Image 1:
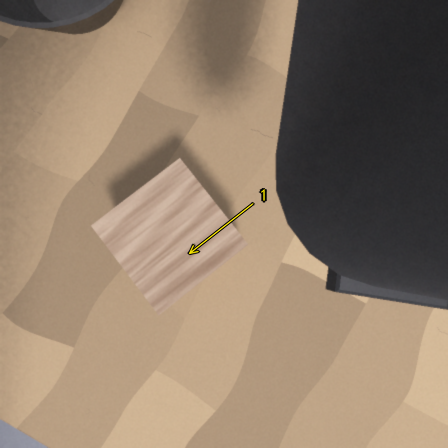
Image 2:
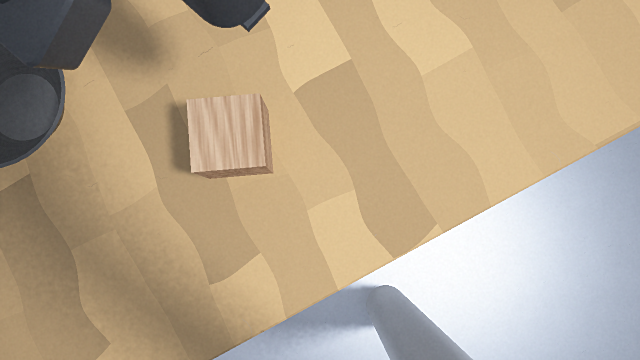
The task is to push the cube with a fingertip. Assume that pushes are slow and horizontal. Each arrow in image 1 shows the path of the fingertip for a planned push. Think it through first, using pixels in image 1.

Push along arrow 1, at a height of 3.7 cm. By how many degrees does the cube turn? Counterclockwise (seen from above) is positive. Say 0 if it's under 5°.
Center of mass: (176, 238)
Path: (252, 203) to (189, 253)
Looking along the push, its line passes 1.3 cm left of the center of mass.
Pushing on the left turns it clockwise.
Answer: -46
